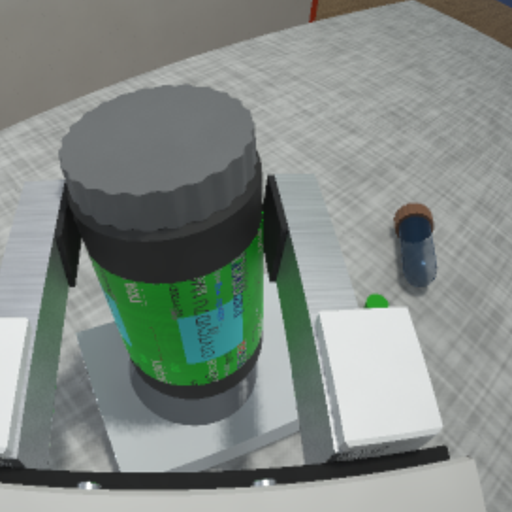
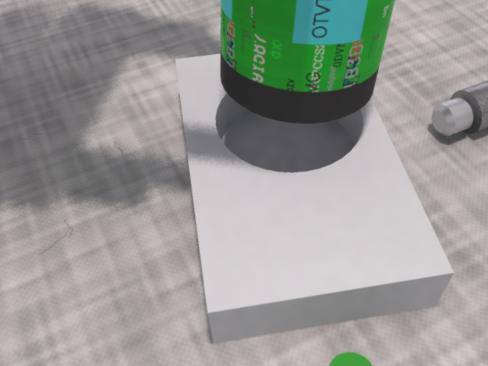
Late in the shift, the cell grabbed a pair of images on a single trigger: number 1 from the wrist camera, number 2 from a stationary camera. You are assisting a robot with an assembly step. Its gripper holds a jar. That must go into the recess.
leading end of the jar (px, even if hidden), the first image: [195, 341]
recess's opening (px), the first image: [193, 365]
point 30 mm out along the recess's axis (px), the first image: [197, 331]
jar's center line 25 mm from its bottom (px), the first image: [189, 307]
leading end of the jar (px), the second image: [296, 82]
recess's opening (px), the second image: [288, 116]
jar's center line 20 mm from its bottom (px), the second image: [301, 33]
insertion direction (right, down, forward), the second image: [0.03, 0.64, 0.77]
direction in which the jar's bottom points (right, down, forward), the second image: [-0.04, 0.74, 0.67]
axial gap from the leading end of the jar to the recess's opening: 18.6 mm
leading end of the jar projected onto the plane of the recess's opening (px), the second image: [294, 117]
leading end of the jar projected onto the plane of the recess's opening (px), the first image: [193, 361]
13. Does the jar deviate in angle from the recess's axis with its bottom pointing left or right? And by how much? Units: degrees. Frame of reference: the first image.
9° right
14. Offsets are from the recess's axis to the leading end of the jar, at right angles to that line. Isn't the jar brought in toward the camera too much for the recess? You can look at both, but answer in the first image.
No
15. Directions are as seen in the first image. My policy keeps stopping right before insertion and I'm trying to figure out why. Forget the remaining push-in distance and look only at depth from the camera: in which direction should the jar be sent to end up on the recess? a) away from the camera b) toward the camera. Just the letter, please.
b
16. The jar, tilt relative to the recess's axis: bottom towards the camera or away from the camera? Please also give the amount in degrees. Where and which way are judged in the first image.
1° towards
